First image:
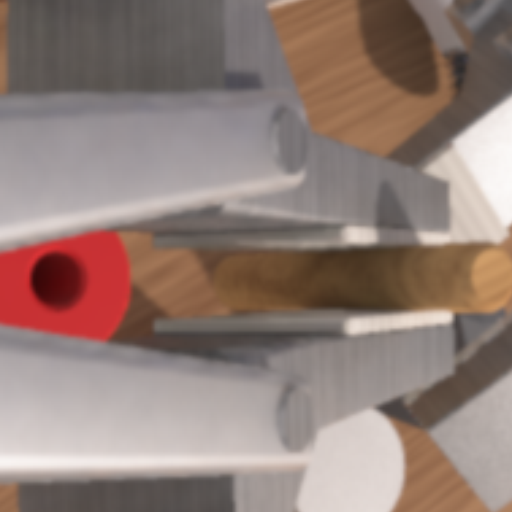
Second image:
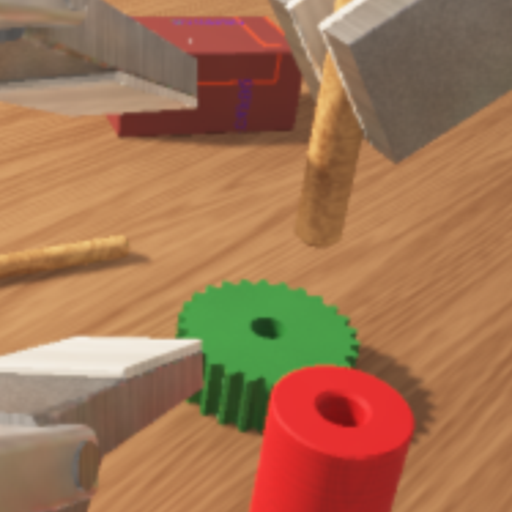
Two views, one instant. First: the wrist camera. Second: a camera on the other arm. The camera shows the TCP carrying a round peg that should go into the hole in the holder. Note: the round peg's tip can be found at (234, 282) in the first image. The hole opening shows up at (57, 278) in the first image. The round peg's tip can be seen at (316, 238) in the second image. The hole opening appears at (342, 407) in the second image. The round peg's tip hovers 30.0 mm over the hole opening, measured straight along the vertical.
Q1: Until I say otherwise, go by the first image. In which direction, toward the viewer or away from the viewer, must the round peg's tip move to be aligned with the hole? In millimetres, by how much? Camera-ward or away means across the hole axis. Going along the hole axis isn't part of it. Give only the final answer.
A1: toward, 10 mm

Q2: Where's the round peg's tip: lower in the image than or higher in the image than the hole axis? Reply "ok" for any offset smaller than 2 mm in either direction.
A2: ok

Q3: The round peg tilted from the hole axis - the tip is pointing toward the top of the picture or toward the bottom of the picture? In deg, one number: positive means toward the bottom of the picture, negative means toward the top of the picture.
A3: 0
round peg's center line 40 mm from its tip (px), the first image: (452, 277)
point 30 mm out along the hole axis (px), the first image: (155, 274)
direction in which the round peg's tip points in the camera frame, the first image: [-0.57, -0.01, 0.82]
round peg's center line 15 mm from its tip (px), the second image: (337, 133)
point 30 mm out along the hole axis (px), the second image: (384, 233)
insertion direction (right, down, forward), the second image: [-0.08, 0.85, 0.52]
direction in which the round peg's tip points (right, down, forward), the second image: [-0.08, 0.85, 0.52]
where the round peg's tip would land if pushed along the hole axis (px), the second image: (281, 415)
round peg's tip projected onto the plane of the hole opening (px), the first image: (126, 285)
